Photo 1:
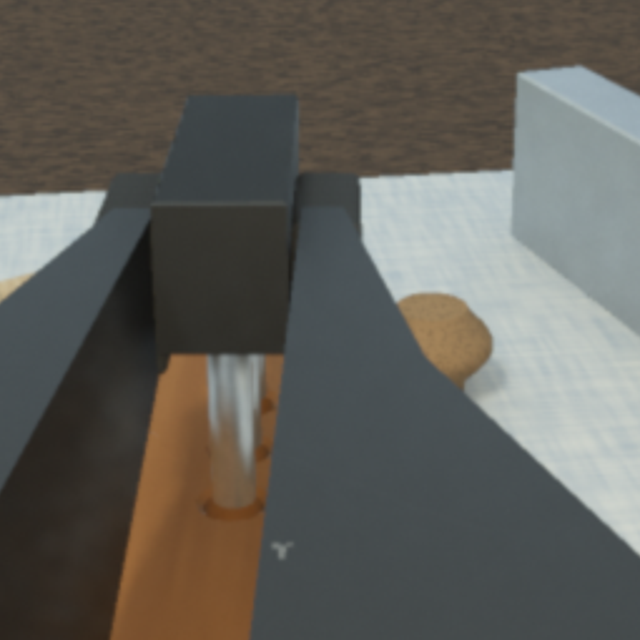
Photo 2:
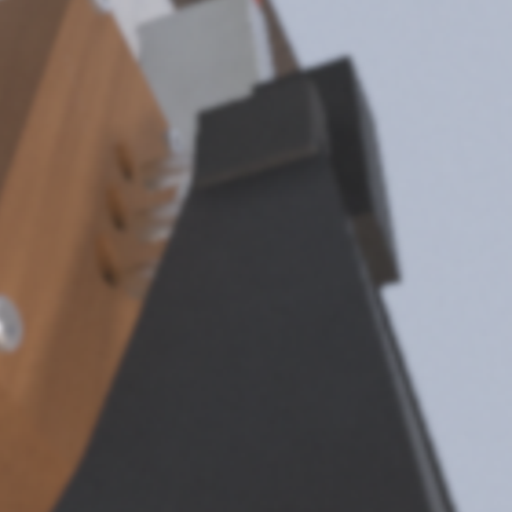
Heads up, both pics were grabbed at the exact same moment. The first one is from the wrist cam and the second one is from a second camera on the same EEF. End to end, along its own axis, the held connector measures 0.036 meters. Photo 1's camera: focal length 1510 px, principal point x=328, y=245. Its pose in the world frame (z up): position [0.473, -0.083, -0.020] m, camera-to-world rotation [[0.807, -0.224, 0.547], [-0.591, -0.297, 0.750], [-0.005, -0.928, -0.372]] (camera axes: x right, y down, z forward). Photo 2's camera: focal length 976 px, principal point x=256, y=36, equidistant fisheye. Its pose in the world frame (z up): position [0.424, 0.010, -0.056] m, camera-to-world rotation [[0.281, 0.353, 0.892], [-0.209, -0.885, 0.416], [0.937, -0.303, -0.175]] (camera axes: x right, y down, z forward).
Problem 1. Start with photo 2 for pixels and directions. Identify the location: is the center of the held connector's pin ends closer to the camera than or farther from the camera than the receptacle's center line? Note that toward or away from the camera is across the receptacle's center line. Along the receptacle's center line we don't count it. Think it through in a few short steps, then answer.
Photo 2: leading end at x=138, y=227, receptacle at x=117, y=207
Photo 1: leading end at x=241, y=442, receptacle at x=240, y=448
Let g be the gap along the axis, d the offset away from photo 2's camera, and s the offset downward in photo 2
s ≈ 3.7 mm
In photo 2 it looks 2.2 mm out along the axis: 0.93 g + 0.35 d = 2.2
In photo 1 it looks 0.1 mm across the axis (right is positive): 0.66 d + 0.75 s = 0.1
Solving: g = 3.9 mm, d = -4.1 mm
Final answer: closer

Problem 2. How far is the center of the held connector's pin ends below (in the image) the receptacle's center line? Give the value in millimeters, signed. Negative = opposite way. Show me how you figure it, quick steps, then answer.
Leading end at x=138, y=227, receptacle at x=117, y=207
Gap along the axis ≈ 3.9 mm
Pushed straight in, it lands at x=114, y=233
Its miss has a component of 24.3 px down in the image
Scale that way ≈ 6.64 px/mm
Offset = 24.3 / 6.64 = 3.7 mm
Final answer: +3.7

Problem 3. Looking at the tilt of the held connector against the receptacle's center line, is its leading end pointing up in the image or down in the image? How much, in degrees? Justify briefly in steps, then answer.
Leading end at x=138, y=227
30 mm back along its center line: x=333, y=171
If it were straight, that would be at x=333, y=171
The difference has a component of 0.0 px up in the image
At about 7.11 px/mm, that's 0.0 / 7.11 = 0.0 mm
Its rear end leans asin(0.0 / 30) = 0° that way
Final answer: 0 degrees
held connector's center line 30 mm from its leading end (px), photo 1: x=233, y=197
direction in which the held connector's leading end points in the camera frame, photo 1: [0.01, 0.93, 0.37]
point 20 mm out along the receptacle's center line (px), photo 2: x=240, y=172
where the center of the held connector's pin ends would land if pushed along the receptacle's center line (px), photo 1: x=242, y=471
